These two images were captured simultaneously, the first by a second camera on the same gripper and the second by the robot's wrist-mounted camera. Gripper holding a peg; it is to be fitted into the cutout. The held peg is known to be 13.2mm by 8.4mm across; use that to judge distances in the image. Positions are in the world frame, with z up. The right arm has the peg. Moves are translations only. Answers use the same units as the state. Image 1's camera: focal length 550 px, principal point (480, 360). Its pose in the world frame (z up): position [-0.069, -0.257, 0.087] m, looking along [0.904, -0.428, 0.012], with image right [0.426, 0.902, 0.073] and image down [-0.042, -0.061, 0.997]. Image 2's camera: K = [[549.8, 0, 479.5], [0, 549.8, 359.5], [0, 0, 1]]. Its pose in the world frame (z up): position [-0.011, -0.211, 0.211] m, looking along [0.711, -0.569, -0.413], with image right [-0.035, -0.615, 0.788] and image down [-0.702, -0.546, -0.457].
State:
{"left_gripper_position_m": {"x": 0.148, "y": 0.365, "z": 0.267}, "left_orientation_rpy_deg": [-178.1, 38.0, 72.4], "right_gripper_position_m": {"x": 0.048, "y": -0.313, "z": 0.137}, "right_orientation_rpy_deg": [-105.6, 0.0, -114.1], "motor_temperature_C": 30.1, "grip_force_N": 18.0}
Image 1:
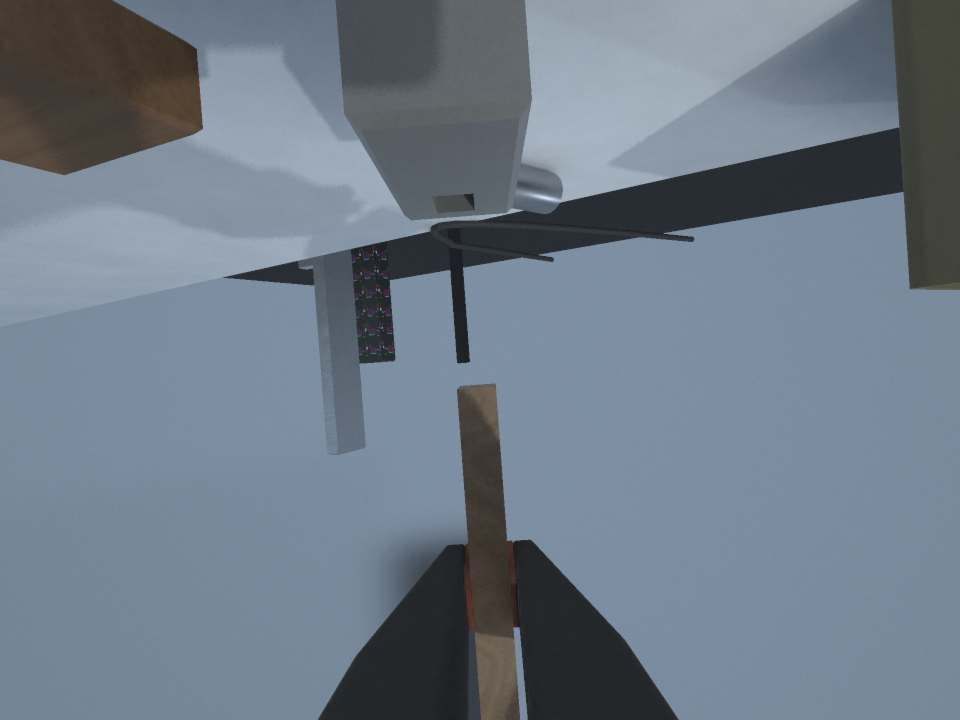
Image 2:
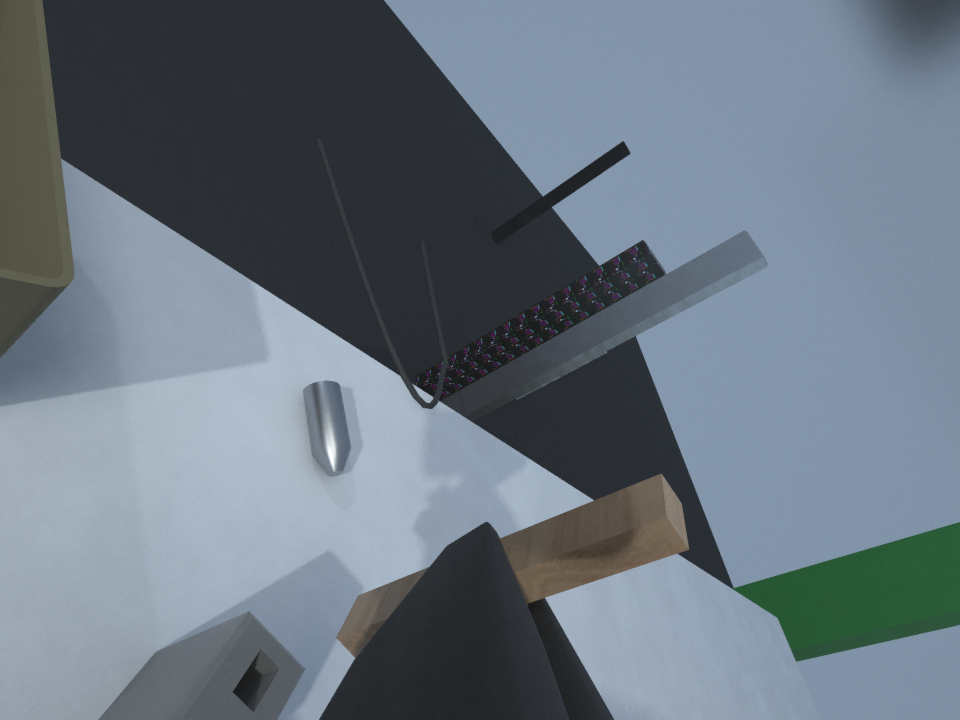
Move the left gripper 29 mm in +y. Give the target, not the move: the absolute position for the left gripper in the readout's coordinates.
{"x": 0.148, "y": 0.394, "z": 0.267}
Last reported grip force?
18.0 N
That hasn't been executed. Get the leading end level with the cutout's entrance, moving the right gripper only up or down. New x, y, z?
{"x": 0.048, "y": -0.313, "z": 0.097}
